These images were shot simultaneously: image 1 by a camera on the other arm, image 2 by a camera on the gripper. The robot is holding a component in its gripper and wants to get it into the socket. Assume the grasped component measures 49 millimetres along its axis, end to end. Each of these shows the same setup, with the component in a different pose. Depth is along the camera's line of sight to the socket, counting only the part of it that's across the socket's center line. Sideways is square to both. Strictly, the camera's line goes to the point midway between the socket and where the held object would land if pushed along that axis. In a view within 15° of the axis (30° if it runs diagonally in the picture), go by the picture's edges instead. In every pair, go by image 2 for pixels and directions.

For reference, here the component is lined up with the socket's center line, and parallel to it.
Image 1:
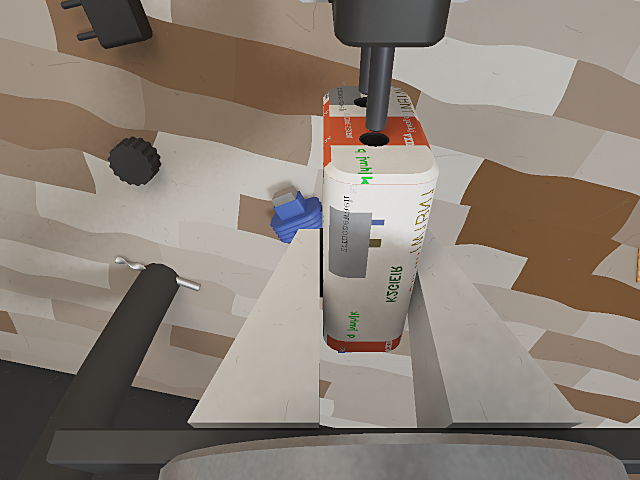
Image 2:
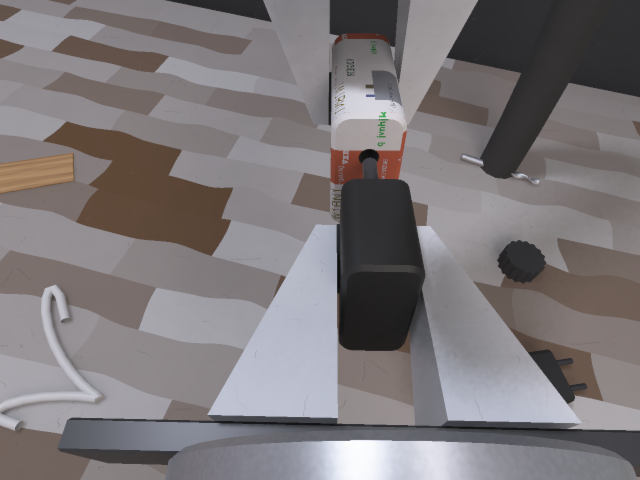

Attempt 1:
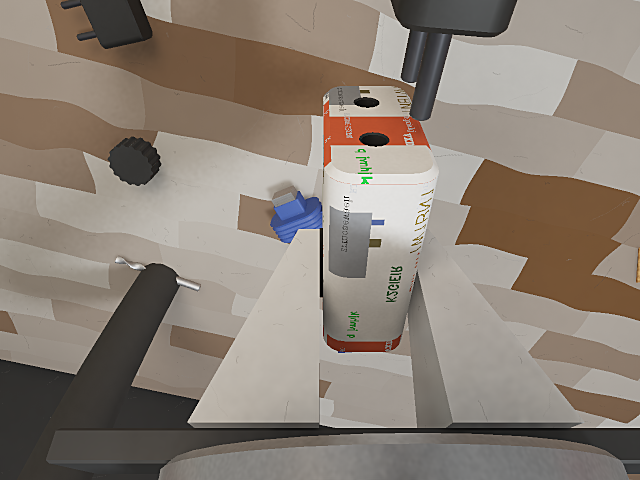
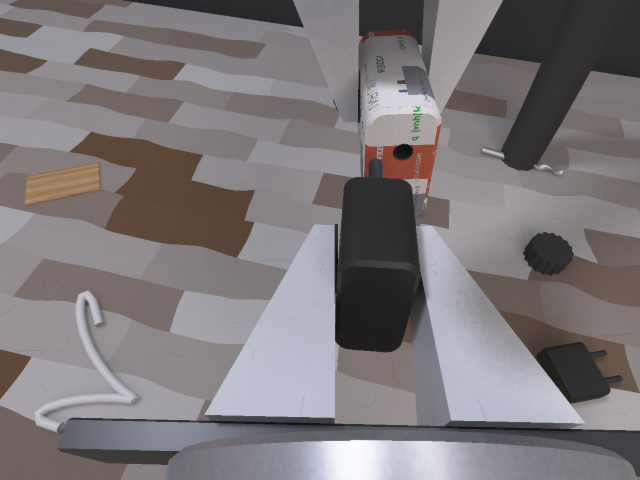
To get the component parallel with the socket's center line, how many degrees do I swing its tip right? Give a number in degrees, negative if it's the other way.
-3
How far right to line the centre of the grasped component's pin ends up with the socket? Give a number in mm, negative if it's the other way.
9.2
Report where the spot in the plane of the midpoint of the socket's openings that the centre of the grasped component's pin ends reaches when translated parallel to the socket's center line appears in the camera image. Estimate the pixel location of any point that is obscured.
(372, 177)
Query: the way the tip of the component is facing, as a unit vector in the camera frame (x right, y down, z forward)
[0.09, -0.72, 0.68]

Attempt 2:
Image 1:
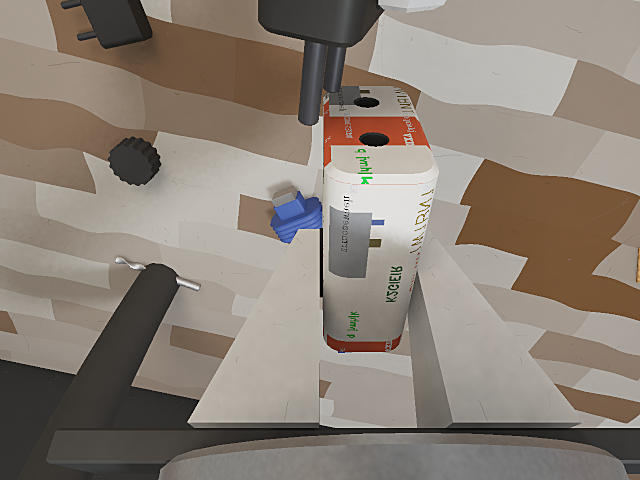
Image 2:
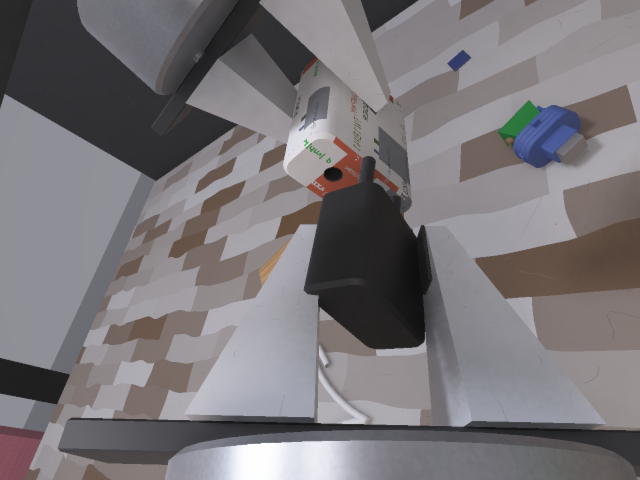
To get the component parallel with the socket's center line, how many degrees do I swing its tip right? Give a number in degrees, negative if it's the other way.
-5
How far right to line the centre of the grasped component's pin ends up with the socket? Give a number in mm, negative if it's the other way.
-9.3
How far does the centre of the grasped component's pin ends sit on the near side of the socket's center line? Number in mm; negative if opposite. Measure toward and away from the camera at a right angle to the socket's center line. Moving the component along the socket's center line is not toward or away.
6.6
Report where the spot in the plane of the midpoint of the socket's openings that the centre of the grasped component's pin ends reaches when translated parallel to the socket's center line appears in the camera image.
(382, 174)
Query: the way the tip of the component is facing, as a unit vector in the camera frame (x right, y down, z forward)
[0.16, -0.81, 0.56]

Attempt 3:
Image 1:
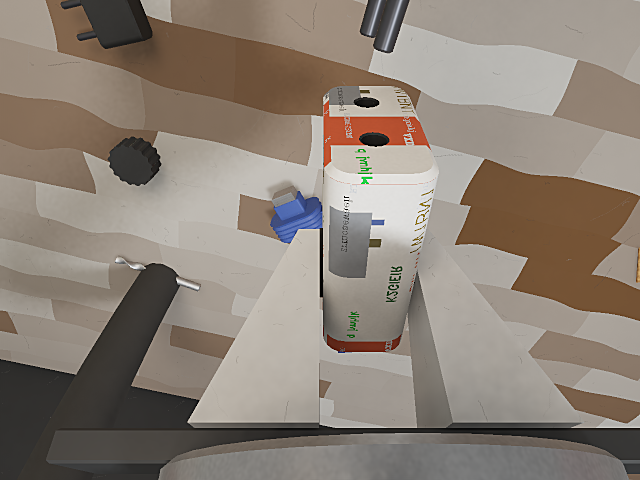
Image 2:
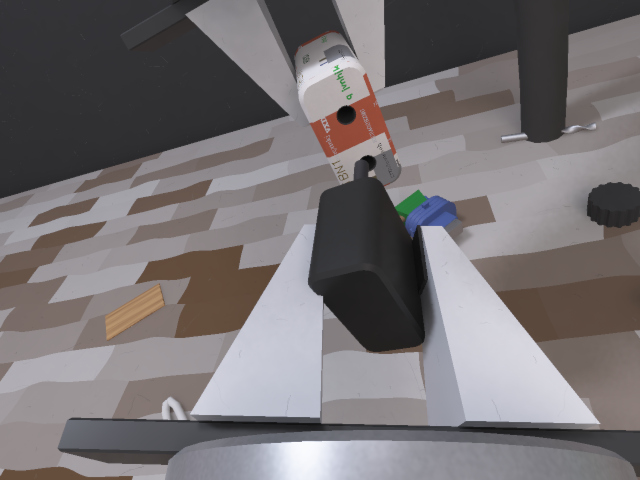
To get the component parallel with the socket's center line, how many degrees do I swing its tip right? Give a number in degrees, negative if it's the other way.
-14
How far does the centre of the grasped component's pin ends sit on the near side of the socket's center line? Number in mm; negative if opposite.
-10.9
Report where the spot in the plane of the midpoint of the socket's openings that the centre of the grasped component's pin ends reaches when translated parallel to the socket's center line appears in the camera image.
(366, 167)
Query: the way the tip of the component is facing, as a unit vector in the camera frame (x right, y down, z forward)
[0.10, -0.75, 0.66]

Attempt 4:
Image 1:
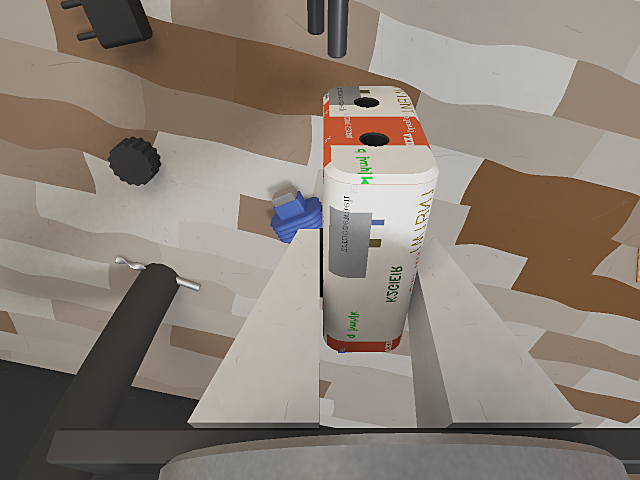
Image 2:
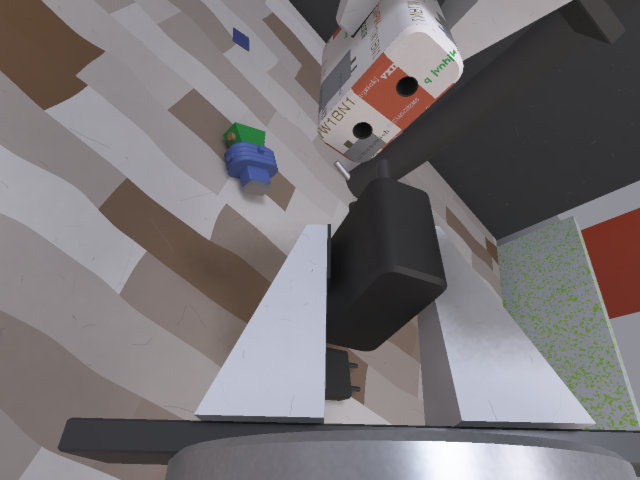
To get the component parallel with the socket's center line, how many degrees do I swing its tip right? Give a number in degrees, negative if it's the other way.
0
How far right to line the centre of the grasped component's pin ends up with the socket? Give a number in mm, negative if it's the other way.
6.9
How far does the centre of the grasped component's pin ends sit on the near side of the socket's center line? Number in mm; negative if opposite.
-19.8
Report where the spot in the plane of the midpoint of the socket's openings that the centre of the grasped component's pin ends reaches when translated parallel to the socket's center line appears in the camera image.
(366, 164)
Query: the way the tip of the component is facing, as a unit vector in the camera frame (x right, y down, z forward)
[0.03, -0.75, 0.66]

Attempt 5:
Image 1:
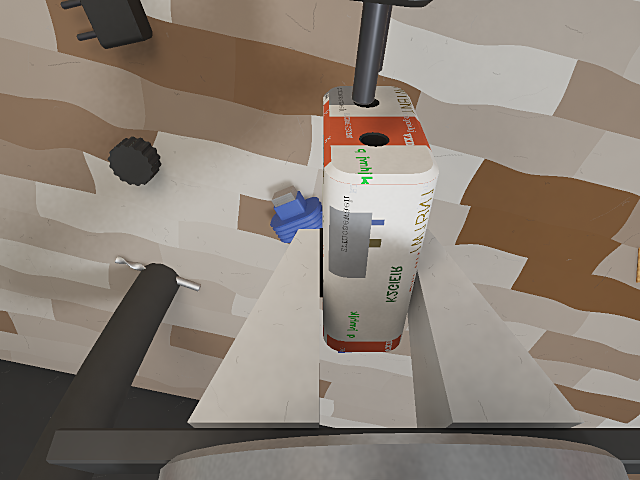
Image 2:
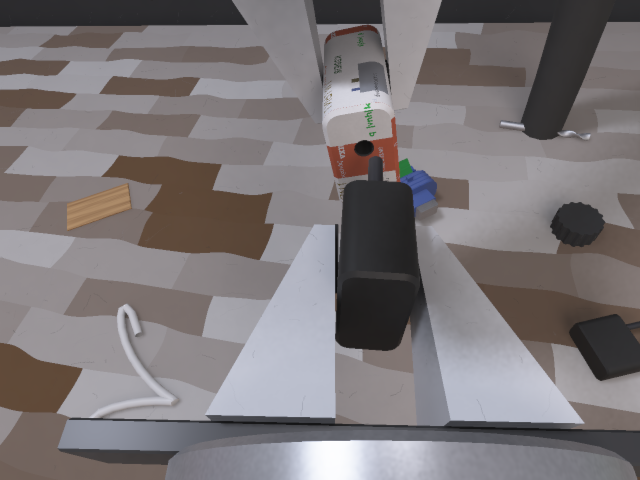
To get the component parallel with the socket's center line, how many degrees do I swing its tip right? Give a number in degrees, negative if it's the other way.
-4
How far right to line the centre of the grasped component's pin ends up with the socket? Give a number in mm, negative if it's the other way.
-1.3
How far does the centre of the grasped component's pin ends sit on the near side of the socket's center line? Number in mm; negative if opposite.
1.7
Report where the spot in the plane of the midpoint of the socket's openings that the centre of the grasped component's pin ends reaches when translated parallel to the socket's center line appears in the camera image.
(371, 166)
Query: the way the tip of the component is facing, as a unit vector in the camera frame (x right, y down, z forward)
[0.08, -0.78, 0.62]
